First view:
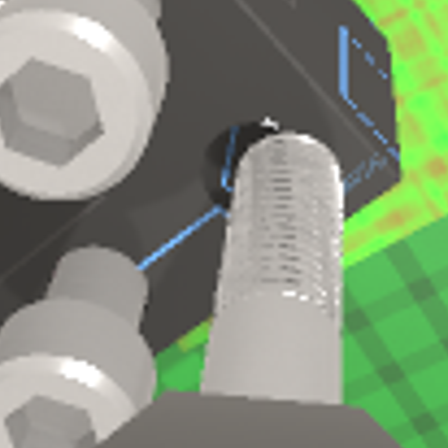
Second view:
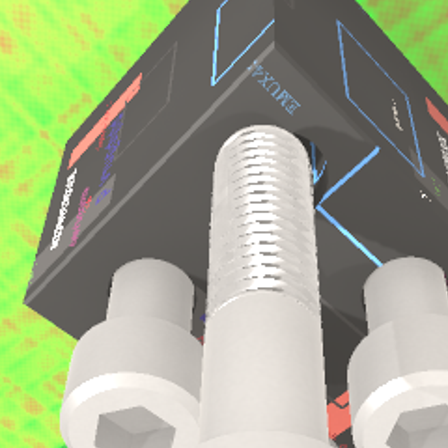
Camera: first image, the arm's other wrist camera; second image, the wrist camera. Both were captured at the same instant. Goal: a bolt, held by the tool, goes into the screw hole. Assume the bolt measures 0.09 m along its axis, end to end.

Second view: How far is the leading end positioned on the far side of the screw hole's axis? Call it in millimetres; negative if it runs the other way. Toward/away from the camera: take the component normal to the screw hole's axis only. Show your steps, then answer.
The second view: leading end at [263, 169], screw hole at [279, 178]
The first view: leading end at [289, 179], screw hole at [255, 173]
Let g be the gap along the axis, d the offset away from the second view's camera, and s the offset to the right in the second view
s ≈ -2.7 mm
In the second view it looks -1.5 mm out along the axis: 0.49 g + 0.87 d + 0.01 s = -1.5
In the first view it looks 5.2 mm across the axis (right is positive): -1.0 d + 0.07 s = 5.2
Solving: g = 6.6 mm, d = -5.4 mm
So: -5.4
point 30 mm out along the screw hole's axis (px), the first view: [240, 273]
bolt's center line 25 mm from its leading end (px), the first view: [282, 265]
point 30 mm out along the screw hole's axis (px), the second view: [281, 282]
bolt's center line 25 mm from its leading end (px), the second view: [263, 258]
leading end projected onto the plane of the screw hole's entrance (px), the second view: [262, 148]
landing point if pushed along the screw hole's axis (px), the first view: [291, 160]
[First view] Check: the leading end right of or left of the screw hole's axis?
right
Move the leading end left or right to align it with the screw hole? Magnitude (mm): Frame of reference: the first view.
5.2 mm left
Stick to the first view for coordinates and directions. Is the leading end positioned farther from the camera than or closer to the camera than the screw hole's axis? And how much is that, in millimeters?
2.9 mm closer
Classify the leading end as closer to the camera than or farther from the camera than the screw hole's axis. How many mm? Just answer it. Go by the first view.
2.9 mm closer
